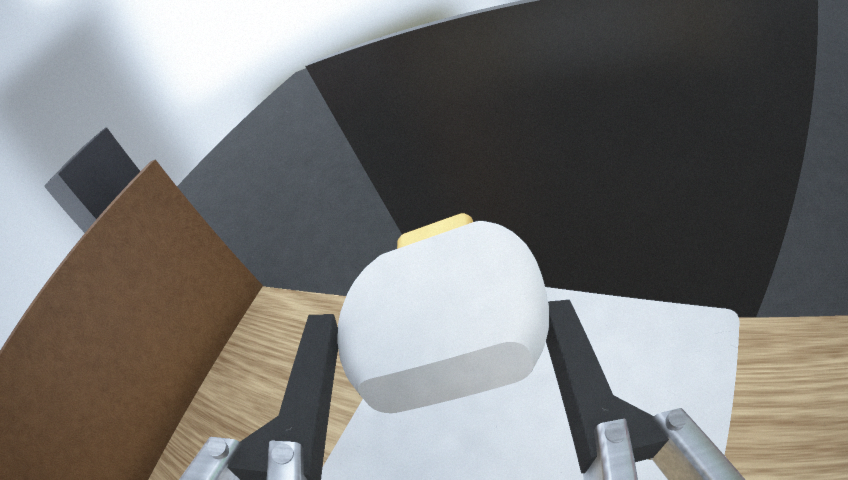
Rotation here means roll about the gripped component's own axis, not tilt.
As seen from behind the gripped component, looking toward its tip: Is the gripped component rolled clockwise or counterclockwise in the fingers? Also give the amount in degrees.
counterclockwise, 19 degrees
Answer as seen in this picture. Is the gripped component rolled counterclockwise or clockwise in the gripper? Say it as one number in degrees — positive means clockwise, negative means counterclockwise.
-19
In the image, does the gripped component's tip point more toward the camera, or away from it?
away
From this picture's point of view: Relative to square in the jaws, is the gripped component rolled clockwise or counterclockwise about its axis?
counterclockwise
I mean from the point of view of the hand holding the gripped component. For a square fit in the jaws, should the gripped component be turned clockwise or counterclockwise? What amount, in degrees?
clockwise, 19 degrees
